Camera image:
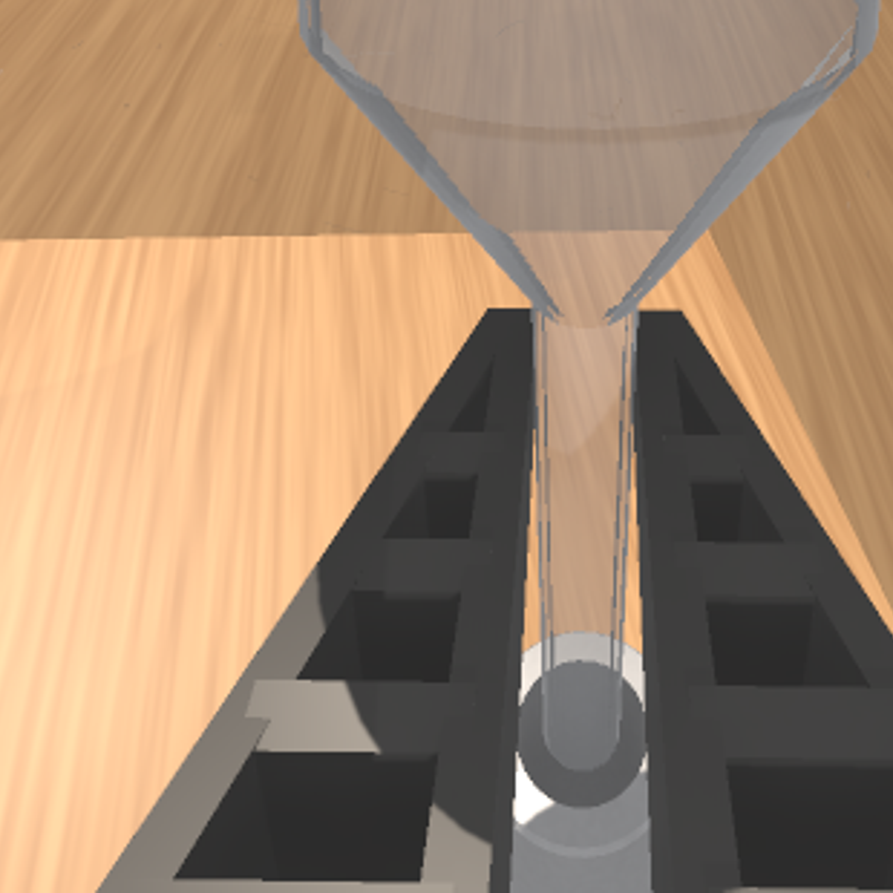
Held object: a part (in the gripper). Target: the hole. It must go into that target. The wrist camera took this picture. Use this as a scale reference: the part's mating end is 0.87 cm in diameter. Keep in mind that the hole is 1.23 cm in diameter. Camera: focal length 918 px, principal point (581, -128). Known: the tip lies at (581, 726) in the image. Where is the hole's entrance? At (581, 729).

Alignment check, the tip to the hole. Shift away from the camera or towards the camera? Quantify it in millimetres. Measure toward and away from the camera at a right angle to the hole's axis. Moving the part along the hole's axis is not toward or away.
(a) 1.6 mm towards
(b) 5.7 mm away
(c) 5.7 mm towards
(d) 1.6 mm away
d

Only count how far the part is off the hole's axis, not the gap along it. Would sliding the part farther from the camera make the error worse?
No
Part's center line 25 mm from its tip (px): (583, 495)
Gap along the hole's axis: 2.5 mm
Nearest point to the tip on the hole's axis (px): (582, 707)
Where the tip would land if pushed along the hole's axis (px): (581, 749)
